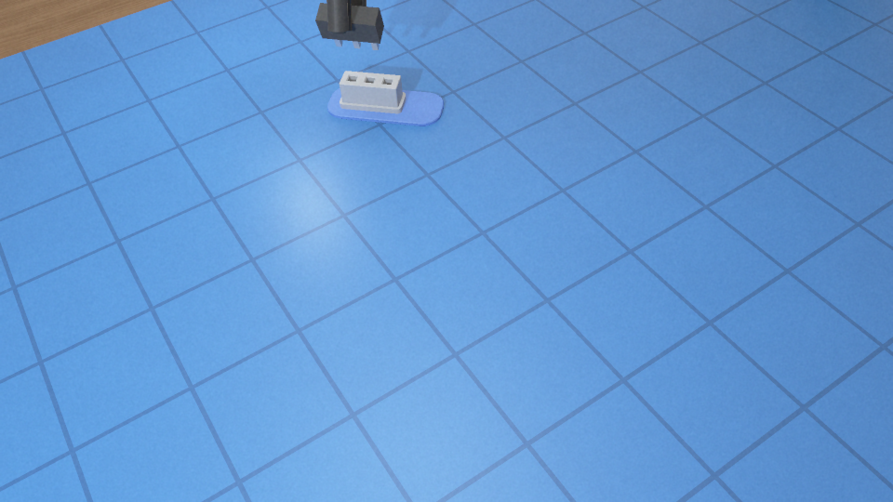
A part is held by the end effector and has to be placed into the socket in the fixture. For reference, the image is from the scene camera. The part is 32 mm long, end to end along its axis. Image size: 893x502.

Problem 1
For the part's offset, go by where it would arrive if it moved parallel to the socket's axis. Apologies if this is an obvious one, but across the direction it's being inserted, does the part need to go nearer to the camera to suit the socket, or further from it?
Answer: nearer
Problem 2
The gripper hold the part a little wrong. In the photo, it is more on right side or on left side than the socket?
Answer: Left side
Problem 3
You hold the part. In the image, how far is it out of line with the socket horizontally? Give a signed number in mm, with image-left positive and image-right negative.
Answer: +4.8 mm
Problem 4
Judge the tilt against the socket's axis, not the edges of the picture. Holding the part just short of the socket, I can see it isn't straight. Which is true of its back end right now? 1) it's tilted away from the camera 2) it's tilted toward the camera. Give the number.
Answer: 2
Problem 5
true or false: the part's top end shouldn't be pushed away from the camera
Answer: false
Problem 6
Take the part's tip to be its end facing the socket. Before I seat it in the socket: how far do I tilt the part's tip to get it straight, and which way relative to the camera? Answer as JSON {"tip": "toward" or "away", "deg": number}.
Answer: {"tip": "toward", "deg": 19.9}
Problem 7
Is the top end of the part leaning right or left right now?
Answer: Left
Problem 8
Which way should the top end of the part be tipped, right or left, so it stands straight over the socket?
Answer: It should be tipped right.
